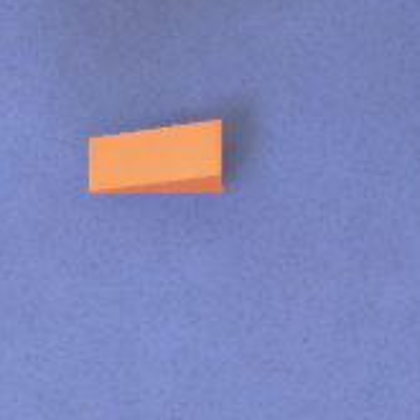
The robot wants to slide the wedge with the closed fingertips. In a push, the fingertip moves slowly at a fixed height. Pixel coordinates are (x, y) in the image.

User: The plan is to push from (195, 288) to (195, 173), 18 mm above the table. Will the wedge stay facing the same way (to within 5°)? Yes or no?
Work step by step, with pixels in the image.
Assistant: In the image, it goes mostly up.
The center of mass is at (172, 159). Projected to the push's height, it's at (172, 153).
The push's line passes right of the center of mass.
Pushing up, right of the center of mass, turns it counterclockwise.
Answer: No
